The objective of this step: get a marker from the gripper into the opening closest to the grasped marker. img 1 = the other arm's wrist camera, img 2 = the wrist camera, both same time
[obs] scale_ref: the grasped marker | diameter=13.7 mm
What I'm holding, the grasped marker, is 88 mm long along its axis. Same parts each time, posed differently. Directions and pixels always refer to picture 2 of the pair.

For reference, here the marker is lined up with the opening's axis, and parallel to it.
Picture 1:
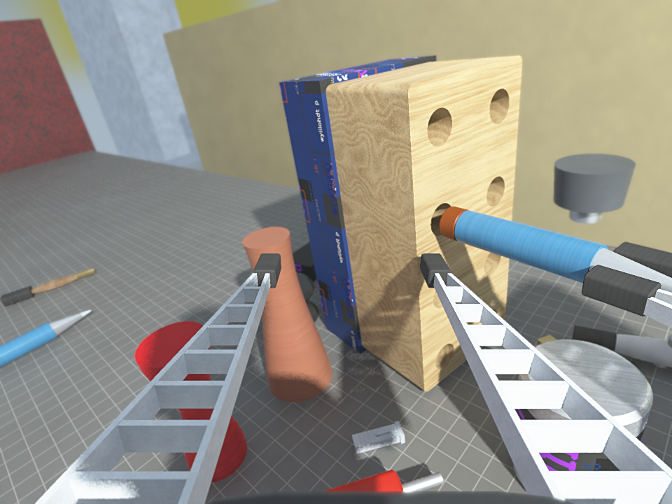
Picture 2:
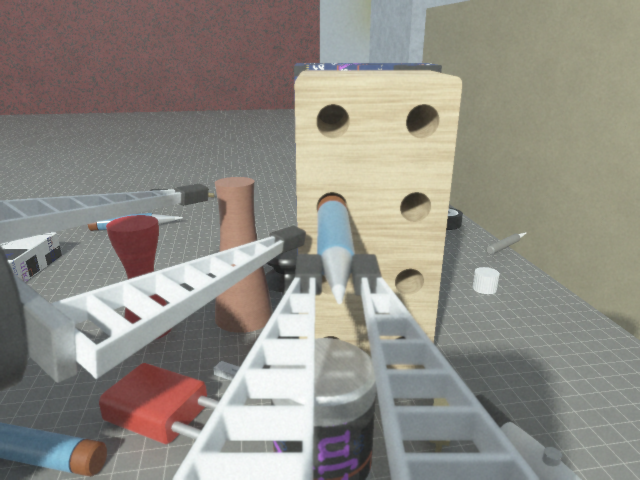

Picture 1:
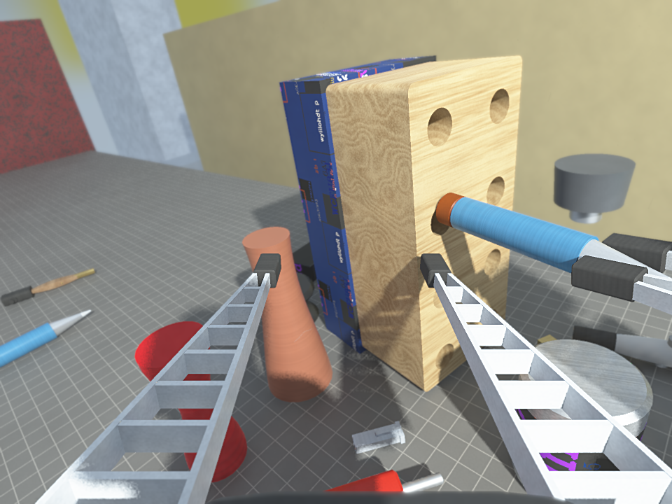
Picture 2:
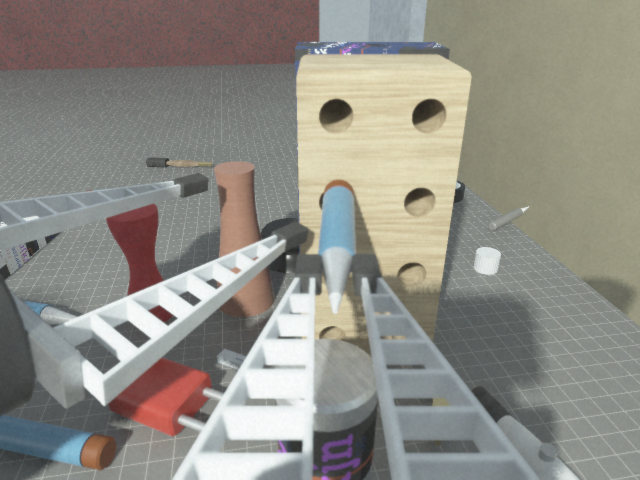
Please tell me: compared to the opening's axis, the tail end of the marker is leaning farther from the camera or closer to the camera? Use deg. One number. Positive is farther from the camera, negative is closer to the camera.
2
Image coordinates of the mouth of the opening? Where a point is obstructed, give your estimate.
(334, 202)
